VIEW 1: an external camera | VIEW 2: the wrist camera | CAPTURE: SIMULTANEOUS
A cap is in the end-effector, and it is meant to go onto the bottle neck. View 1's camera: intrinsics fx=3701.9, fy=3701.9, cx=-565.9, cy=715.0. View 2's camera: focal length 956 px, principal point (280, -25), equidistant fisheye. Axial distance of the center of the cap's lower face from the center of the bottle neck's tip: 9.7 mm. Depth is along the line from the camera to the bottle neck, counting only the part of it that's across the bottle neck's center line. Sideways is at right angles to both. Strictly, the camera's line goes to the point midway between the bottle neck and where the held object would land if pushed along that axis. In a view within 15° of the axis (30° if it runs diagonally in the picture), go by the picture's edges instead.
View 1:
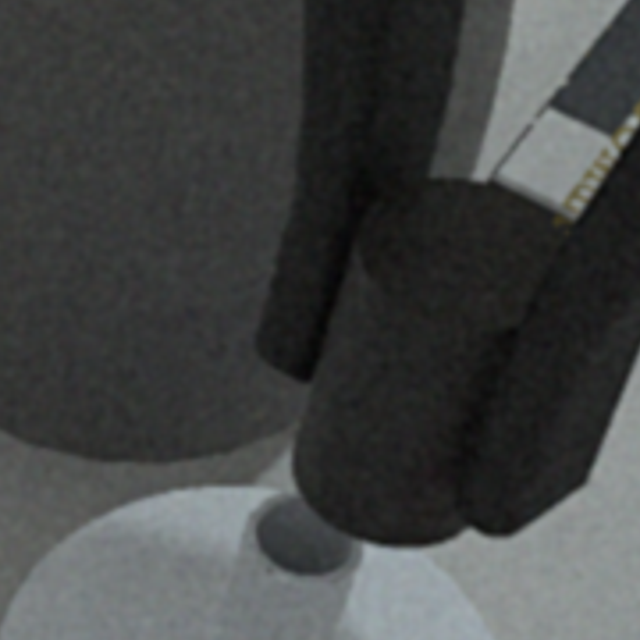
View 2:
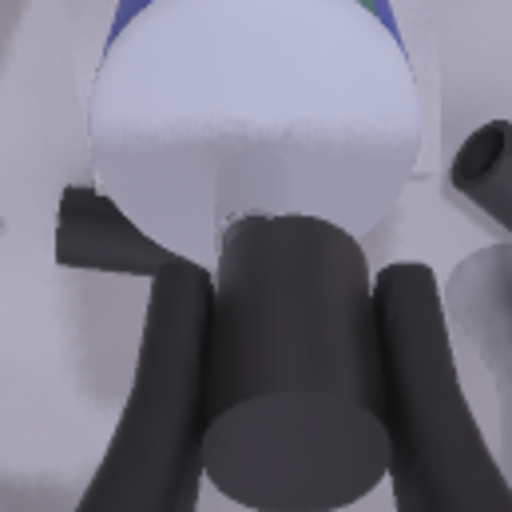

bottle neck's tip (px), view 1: (305, 537)
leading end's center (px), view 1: (389, 475)
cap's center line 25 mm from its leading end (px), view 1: (460, 262)
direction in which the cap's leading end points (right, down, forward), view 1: [-0.01, 0.60, 0.80]
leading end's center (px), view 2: (293, 276)
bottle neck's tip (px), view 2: (256, 244)
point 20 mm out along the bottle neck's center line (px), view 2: (258, 365)
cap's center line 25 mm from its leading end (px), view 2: (296, 449)
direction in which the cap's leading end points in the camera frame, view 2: [0.00, -0.33, 0.95]
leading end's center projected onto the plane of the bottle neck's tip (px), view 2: (289, 221)
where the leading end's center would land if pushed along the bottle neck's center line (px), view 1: (364, 546)
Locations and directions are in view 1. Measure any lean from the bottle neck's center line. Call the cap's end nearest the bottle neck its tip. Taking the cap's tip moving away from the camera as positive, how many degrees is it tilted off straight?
-3°
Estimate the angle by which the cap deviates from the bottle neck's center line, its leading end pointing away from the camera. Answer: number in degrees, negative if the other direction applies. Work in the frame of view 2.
3
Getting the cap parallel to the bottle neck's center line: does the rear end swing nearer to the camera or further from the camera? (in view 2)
further
